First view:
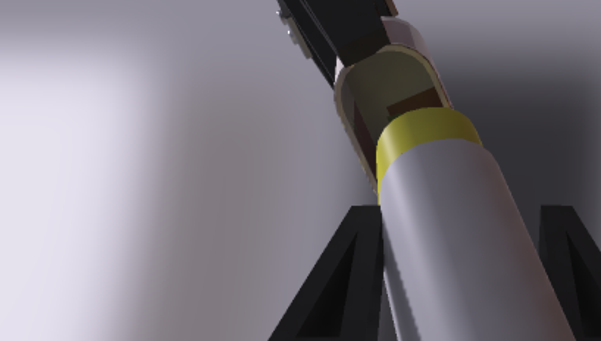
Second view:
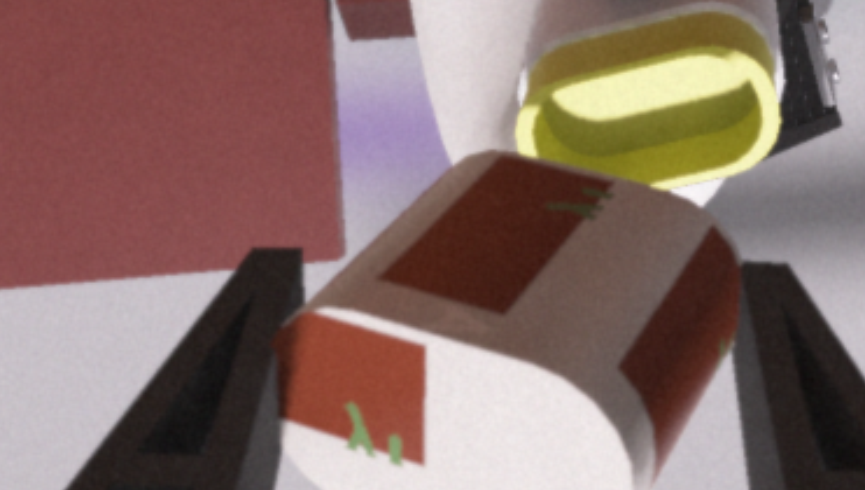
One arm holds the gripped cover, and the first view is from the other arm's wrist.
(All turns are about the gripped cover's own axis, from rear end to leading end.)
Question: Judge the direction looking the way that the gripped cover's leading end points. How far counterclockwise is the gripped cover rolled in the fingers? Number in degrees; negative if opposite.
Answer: 0
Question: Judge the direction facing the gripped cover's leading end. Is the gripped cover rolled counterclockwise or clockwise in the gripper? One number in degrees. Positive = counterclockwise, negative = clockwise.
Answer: 0
